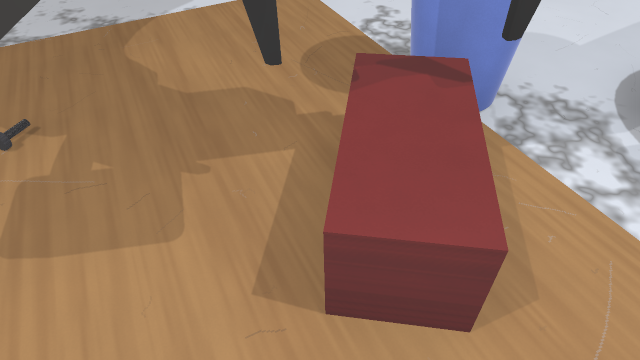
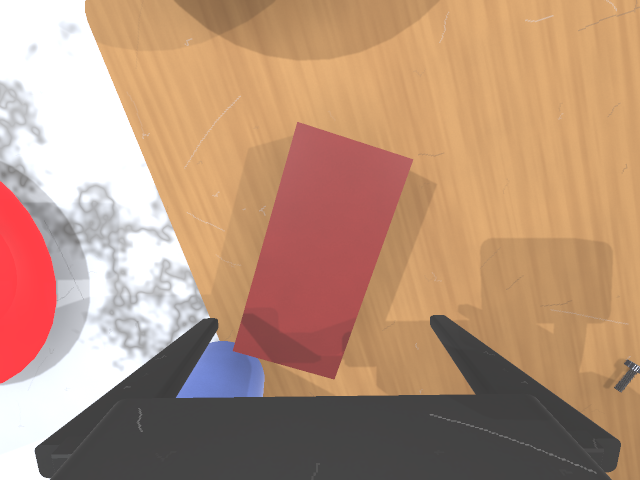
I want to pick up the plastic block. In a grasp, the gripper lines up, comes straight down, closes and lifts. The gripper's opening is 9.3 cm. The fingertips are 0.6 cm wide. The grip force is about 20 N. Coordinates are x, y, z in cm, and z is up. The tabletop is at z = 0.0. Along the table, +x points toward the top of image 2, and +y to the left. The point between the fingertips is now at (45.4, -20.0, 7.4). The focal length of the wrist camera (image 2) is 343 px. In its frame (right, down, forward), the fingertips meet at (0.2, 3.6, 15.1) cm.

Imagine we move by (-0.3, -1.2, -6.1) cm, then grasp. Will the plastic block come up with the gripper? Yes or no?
No

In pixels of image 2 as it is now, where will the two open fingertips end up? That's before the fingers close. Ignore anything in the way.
(267, 284) and (418, 281)
